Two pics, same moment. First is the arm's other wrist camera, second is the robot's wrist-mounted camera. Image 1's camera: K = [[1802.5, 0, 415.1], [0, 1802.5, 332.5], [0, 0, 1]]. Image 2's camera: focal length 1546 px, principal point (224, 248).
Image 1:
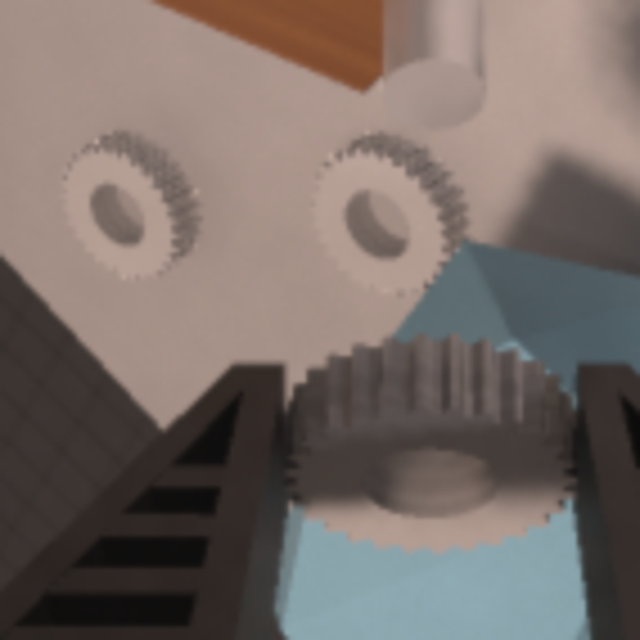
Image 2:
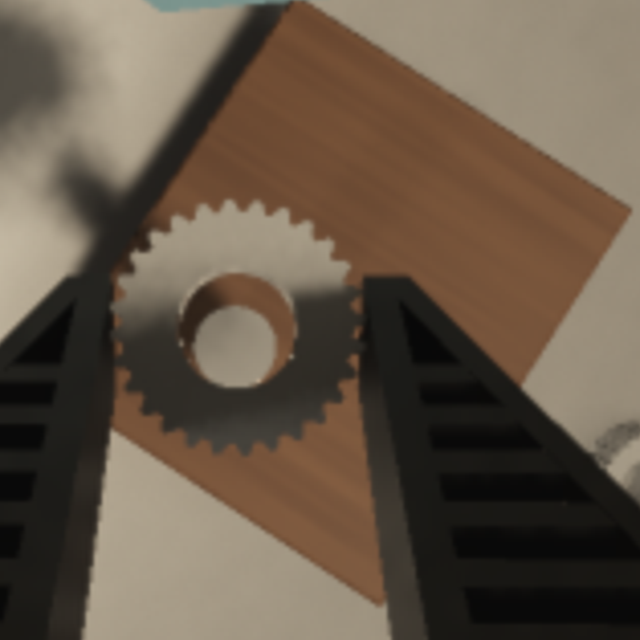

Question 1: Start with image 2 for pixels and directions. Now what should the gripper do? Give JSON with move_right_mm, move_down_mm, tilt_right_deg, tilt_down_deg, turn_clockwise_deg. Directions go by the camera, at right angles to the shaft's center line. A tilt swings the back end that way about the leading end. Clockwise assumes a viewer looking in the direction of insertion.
{"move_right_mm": -0.3, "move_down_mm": 0.3, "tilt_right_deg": 0, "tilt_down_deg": 0, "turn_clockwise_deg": 0}
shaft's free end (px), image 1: (433, 95)
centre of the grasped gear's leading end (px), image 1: (430, 414)
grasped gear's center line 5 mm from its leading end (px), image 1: (430, 457)
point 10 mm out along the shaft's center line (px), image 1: (433, 163)
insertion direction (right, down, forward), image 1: [0.01, -0.82, 0.57]
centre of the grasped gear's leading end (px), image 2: (237, 330)
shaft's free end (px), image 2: (235, 347)
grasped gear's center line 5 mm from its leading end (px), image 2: (237, 328)
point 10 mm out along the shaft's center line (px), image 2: (235, 344)
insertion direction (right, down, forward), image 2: [0.01, 0.10, 0.99]
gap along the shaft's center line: 42.2 mm
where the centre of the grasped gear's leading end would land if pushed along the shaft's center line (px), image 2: (237, 345)
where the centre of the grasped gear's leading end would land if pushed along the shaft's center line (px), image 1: (431, 96)
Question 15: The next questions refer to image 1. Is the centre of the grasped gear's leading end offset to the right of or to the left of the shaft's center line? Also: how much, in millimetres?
0.3 mm left
